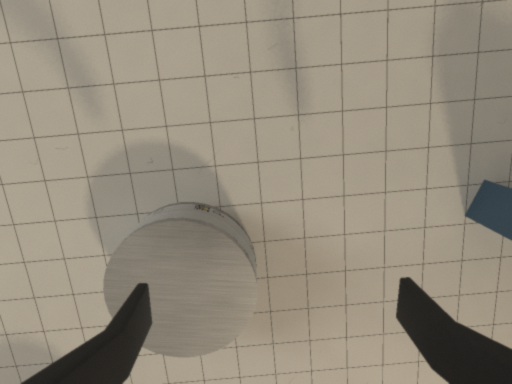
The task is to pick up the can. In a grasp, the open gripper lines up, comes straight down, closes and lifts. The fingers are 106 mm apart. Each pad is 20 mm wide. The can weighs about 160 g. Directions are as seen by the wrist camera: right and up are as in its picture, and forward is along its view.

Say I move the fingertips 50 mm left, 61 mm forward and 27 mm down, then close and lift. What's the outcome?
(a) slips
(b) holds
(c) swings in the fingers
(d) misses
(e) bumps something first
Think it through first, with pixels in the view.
Open fingertips: [99, 315] and [274, 311]
Their height above the table: 22 mm
Way in: clear.
The fingers overlap it by 13 mm from their tips.
Width at the pads: 80 mm
Once gripped, the pads press on it about 20° from head-on.
Weight: about 160 g
Center of mass: [186, 277], 22 mm horizontally from the middle of where it's gripped
The pads can hold that.
Answer: b

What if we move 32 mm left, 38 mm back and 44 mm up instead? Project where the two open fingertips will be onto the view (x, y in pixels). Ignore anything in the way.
[12, 204] and [347, 198]

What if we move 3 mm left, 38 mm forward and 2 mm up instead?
[166, 277] and [363, 272]

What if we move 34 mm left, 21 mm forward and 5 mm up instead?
[95, 280] and [311, 275]

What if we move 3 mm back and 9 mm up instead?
[148, 284] and [400, 278]
